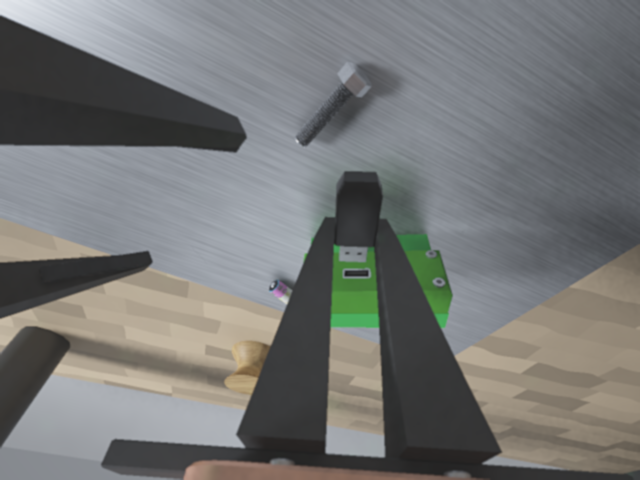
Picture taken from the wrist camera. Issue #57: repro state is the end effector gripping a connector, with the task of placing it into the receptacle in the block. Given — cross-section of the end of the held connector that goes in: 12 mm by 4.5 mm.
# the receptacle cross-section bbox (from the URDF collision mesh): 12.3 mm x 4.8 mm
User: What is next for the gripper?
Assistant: Swing the connector's back end 5.4° to the left and 3.9° away from the viewer, pivoting on its tip. Shift the connector 1.6 mm to the right and 4.1 mm away from the viewer. Then push it straight in.
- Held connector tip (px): (352, 258)
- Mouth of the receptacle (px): (356, 273)
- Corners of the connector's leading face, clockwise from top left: (339, 253), (365, 254), (365, 262), (339, 261)
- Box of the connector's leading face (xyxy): [339, 253, 365, 262]
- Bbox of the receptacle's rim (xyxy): [344, 269, 369, 277]
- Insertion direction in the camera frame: [0.10, 0.74, 0.66]
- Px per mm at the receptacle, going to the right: 2.0
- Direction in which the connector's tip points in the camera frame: [0.01, 0.70, 0.72]
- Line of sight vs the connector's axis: 41.2°
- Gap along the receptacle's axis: 14.9 mm
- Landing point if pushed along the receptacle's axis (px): (353, 279)
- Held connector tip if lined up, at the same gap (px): (355, 251)
